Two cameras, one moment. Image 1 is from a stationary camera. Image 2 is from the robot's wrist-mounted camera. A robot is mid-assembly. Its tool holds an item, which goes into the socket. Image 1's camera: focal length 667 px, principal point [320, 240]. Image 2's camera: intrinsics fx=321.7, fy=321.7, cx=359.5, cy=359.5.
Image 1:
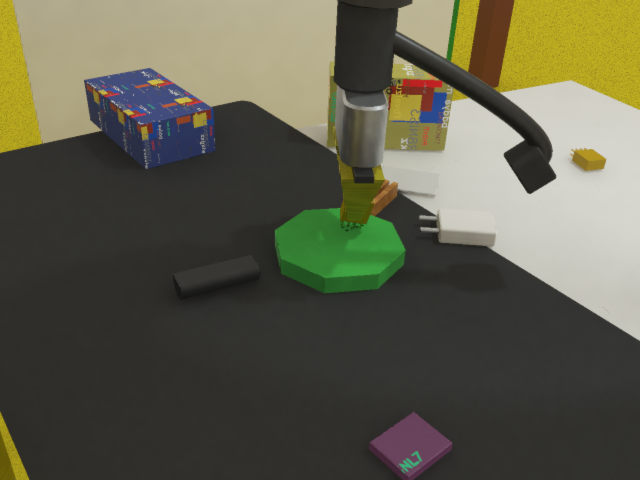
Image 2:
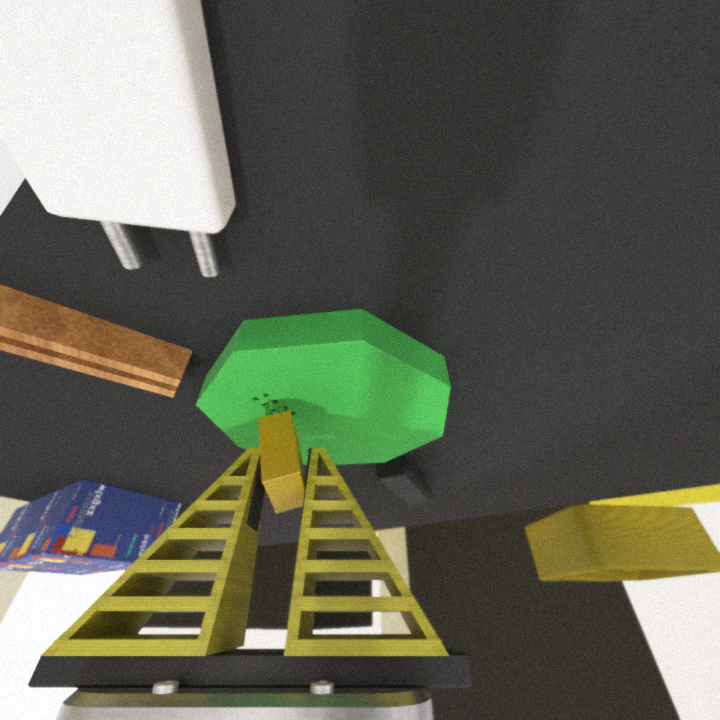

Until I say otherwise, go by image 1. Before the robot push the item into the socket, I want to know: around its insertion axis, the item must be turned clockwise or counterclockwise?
Counterclockwise
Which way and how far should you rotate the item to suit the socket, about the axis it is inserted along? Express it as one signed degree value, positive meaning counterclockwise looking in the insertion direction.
+29.9°
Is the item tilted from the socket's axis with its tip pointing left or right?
left
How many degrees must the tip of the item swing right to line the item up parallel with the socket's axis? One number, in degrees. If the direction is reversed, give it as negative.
+11.2
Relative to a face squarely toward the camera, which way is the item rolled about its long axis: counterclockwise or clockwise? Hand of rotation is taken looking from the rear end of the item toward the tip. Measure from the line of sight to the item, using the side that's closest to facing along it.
counterclockwise
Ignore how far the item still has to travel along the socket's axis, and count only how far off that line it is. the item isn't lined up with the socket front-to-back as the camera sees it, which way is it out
forward, toward the camera
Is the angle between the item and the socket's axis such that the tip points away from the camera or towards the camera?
away
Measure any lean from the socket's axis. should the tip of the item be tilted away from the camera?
no
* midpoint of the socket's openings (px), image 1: [352, 226]
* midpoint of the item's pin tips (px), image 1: [350, 224]
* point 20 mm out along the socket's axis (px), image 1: [354, 204]
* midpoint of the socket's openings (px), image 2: [274, 406]
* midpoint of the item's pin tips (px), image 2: [278, 415]
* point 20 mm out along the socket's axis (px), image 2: [265, 456]
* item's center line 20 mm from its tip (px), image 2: [283, 459]
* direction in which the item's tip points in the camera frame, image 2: [-0.27, -0.64, 0.72]
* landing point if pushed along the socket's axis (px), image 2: [279, 409]
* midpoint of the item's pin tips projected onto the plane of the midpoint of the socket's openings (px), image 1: [350, 226]
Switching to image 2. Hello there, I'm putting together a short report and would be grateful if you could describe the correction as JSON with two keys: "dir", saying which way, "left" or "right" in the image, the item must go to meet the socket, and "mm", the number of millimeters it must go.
{"dir": "left", "mm": 1.8}
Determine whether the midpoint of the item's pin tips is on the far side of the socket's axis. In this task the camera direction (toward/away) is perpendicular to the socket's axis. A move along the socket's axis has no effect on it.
yes
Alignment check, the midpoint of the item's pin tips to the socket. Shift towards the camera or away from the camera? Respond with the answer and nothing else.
towards
